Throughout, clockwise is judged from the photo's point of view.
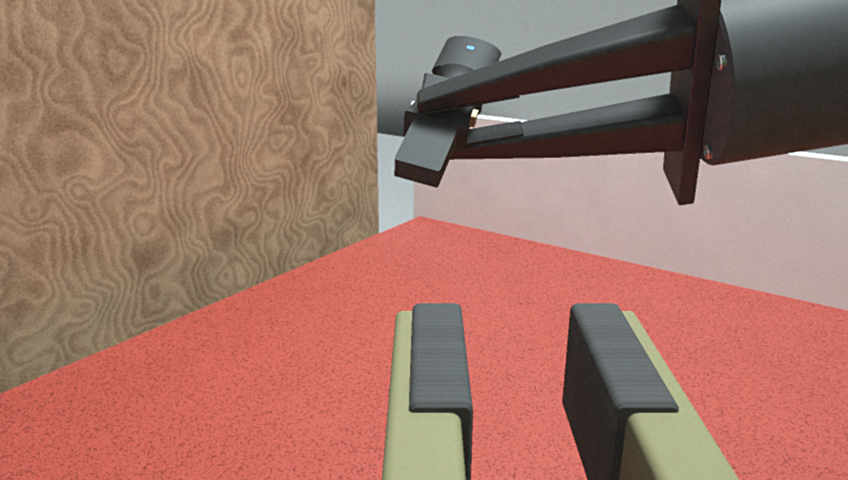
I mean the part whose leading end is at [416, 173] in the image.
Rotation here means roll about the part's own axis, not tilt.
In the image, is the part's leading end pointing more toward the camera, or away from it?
Toward
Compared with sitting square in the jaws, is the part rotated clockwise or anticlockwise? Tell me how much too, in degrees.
15° clockwise
